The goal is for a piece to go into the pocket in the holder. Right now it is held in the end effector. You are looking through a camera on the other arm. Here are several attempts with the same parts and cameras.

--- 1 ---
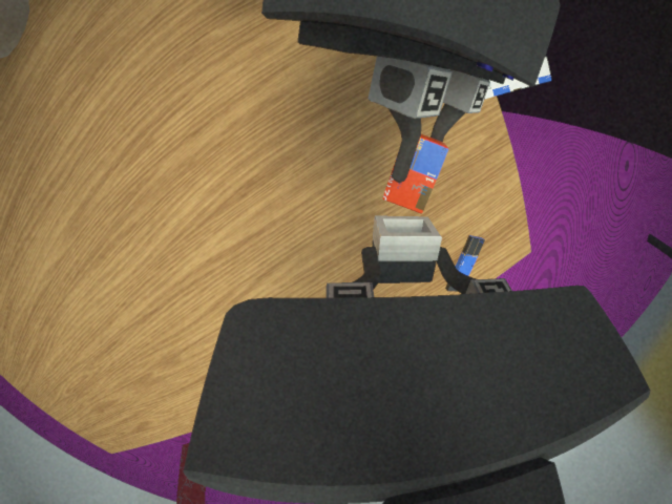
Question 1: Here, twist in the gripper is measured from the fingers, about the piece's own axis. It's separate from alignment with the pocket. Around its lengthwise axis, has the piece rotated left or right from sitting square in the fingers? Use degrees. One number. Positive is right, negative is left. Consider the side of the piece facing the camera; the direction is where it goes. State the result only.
+29

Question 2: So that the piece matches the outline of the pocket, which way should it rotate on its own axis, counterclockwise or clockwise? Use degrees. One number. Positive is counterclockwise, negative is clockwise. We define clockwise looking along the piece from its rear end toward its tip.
+15

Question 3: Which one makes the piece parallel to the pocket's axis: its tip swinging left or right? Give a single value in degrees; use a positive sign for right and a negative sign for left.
+14

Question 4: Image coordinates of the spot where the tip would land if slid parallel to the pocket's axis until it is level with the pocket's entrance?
x=400, y=225

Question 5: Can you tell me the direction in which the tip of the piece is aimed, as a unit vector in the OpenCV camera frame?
[-0.24, 0.80, 0.55]

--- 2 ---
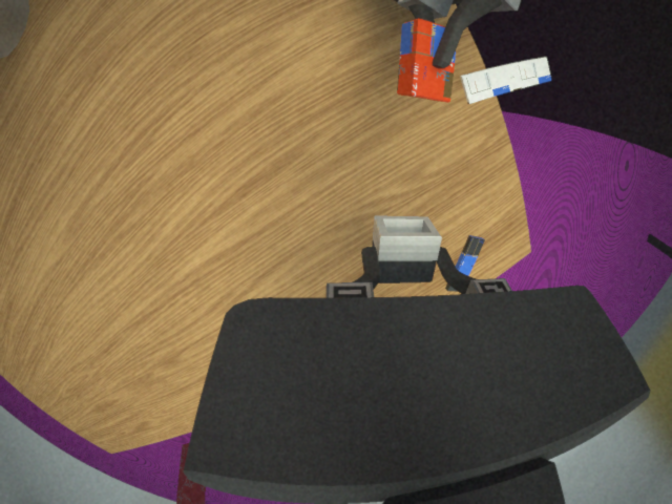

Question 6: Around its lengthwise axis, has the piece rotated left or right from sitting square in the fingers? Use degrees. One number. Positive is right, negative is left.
0

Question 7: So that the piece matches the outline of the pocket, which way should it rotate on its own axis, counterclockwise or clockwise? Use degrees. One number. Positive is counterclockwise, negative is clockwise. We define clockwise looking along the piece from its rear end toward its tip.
-17

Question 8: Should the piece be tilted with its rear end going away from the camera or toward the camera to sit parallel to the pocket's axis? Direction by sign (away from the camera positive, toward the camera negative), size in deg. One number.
-2

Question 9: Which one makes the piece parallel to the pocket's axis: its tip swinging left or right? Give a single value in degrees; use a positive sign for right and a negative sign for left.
+3

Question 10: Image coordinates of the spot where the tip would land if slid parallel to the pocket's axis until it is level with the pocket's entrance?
x=410, y=227

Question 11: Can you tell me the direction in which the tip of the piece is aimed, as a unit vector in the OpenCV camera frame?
[-0.05, 0.86, 0.51]

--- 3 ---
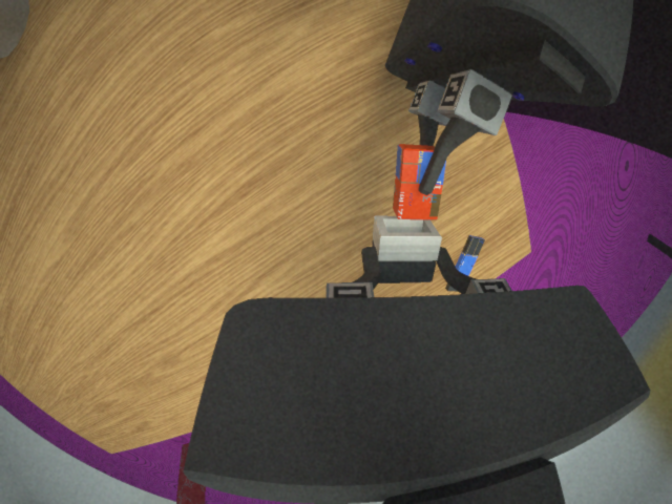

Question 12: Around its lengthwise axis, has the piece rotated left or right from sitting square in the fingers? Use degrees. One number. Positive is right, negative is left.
0

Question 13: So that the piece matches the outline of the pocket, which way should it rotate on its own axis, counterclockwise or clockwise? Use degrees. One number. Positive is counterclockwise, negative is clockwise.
0

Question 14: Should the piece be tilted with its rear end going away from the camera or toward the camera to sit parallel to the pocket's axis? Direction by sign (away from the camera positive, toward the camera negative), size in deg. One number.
0

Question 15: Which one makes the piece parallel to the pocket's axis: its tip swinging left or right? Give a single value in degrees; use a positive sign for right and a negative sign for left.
0

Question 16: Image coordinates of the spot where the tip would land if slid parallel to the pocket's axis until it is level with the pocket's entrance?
x=412, y=226

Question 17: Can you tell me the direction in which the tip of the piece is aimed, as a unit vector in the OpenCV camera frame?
[0.00, 0.85, 0.53]

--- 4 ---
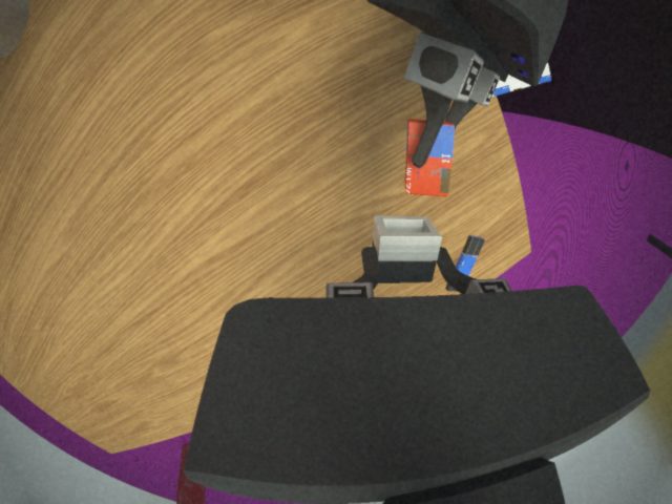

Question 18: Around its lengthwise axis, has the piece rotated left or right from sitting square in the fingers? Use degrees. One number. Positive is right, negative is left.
+28

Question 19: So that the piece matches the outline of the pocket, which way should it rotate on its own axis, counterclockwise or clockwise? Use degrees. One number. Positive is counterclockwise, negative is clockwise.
+11

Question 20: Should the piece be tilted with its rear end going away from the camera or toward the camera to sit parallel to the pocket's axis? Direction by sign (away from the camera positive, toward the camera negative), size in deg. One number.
-1

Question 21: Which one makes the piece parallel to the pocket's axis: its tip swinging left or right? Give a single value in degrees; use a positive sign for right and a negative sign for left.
-2

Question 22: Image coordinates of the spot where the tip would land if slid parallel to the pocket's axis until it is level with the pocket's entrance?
x=420, y=226

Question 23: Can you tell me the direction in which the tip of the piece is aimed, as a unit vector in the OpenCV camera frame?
[0.03, 0.86, 0.51]

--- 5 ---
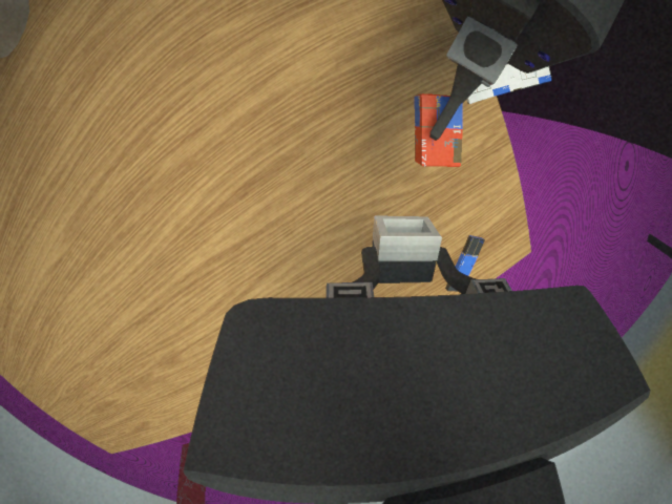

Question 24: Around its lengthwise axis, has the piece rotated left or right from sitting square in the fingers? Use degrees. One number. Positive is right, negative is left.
+28

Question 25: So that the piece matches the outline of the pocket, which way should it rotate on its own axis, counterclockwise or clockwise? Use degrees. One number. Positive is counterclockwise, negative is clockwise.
0

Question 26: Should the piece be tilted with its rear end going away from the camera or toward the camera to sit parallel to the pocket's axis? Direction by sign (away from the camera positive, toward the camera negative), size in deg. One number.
-4

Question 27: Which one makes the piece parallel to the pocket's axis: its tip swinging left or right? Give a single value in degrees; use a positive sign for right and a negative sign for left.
-5

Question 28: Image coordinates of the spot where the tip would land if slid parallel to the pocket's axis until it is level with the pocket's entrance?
x=429, y=221

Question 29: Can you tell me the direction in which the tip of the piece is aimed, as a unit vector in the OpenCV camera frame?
[0.06, 0.89, 0.45]

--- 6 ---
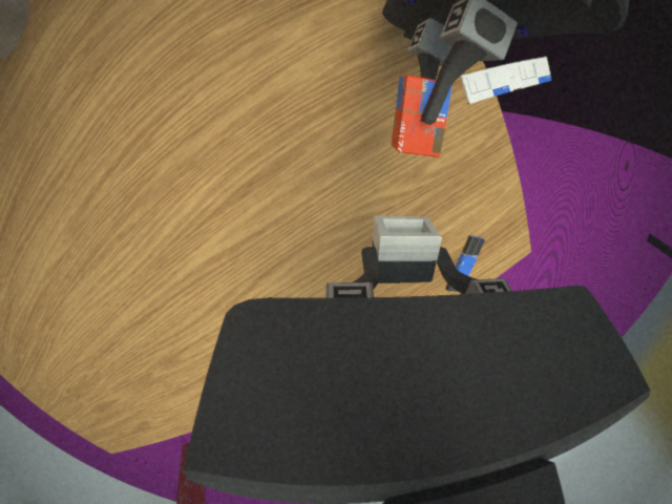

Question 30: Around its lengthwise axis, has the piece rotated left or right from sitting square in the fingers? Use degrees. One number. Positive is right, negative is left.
0

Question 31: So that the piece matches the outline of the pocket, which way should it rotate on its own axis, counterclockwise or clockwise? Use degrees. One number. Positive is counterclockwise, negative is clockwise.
-2

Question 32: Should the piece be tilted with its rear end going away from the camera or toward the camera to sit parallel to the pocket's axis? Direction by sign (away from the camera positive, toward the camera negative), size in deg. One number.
+1

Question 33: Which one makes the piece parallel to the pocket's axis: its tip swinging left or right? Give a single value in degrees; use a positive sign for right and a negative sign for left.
+4

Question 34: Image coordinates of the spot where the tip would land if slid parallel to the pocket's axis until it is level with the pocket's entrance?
x=406, y=225

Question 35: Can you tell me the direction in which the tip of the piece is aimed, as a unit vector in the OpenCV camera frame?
[-0.07, 0.83, 0.55]
